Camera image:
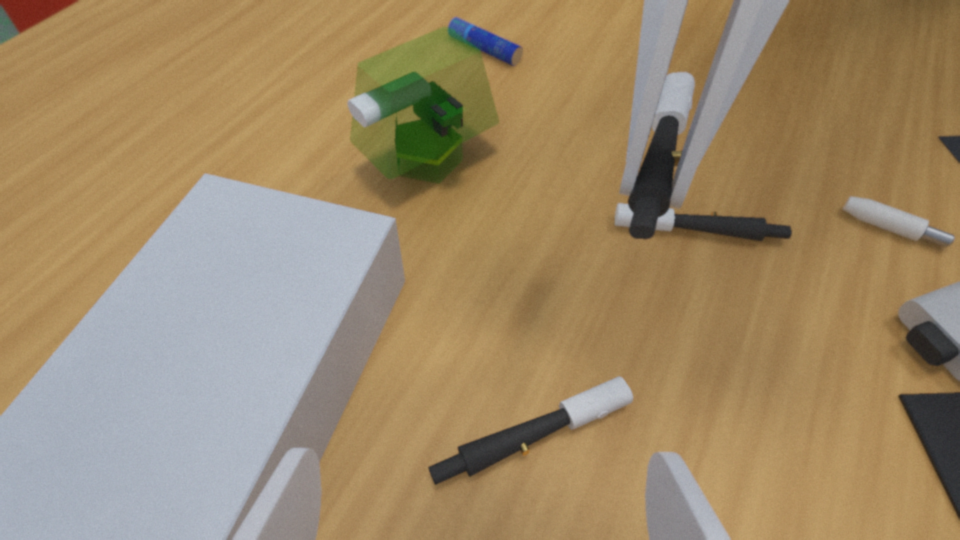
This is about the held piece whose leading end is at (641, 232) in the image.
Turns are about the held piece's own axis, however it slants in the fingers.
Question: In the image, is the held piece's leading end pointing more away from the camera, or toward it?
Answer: toward
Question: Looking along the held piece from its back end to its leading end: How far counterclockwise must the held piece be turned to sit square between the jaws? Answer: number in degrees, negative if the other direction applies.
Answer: 17.7
